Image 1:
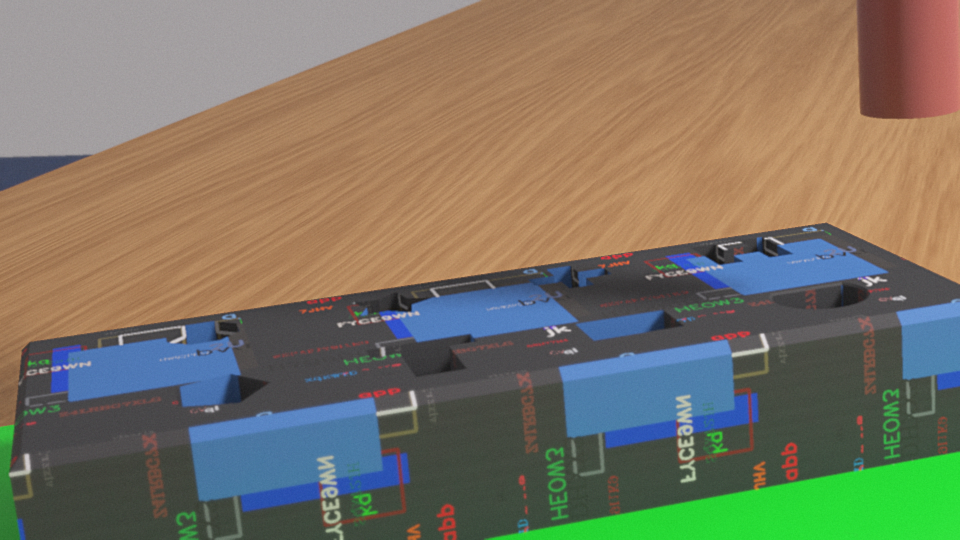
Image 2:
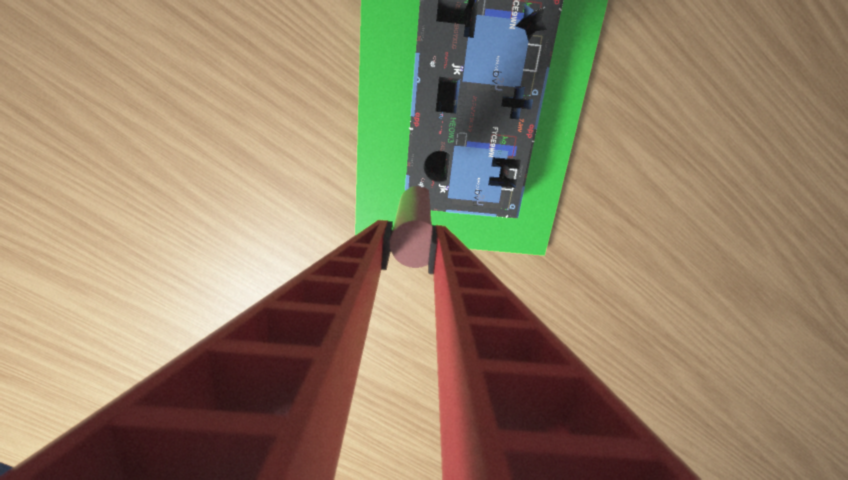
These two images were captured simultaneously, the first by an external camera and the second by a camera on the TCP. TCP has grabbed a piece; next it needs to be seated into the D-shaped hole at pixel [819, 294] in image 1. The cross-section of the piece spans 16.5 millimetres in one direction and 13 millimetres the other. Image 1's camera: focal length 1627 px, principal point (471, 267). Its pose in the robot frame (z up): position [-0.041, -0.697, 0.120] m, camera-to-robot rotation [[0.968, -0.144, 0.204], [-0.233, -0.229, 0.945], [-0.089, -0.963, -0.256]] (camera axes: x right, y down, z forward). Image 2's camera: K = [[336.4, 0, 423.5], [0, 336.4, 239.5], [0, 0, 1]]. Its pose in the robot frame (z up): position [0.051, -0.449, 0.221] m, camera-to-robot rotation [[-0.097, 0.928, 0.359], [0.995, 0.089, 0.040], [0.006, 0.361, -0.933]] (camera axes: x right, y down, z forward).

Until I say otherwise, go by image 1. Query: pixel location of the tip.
(909, 109)
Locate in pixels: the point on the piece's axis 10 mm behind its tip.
(908, 51)
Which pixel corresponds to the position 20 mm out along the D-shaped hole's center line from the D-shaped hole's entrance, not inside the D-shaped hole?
(815, 186)
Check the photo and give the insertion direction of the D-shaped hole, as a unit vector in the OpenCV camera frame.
[0.09, 0.96, 0.26]
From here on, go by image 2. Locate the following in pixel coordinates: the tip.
(417, 203)
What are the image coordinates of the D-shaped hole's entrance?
(439, 166)
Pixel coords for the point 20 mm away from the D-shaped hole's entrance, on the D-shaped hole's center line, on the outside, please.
(441, 172)
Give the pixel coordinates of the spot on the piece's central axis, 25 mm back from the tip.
(416, 219)
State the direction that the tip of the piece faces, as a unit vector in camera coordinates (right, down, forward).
[-0.01, -0.36, 0.93]
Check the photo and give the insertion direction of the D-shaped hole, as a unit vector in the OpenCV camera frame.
[-0.01, -0.36, 0.93]
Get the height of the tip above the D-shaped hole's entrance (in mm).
33.5
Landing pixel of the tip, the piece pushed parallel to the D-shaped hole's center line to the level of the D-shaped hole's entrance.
(418, 187)
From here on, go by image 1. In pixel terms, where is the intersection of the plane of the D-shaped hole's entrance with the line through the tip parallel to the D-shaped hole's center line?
(913, 298)
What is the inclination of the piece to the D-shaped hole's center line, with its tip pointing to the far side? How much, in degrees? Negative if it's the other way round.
0
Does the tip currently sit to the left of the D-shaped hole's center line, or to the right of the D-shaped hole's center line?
Right
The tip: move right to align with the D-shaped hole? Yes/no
No
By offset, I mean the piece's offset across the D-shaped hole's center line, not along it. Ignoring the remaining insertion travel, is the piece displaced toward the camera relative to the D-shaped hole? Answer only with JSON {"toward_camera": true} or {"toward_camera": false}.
{"toward_camera": true}
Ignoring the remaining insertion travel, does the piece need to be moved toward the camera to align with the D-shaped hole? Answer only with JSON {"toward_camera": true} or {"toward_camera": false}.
{"toward_camera": false}
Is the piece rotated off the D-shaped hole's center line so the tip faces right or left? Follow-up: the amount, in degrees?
0°
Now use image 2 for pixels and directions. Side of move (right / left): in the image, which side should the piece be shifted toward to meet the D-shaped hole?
Right
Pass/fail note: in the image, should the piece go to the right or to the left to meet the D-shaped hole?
To the right
